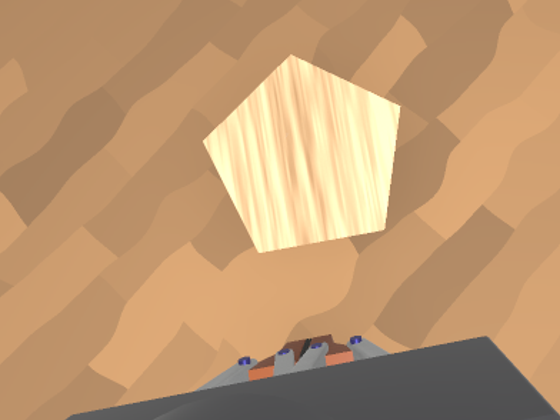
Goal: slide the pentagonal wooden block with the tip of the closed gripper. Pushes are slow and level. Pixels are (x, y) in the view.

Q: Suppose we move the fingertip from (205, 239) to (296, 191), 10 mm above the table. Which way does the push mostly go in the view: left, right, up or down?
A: right

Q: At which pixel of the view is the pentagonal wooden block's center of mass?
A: (310, 157)

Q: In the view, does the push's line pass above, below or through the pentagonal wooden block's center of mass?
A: Below it

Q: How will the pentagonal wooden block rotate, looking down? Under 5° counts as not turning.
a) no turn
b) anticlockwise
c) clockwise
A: b
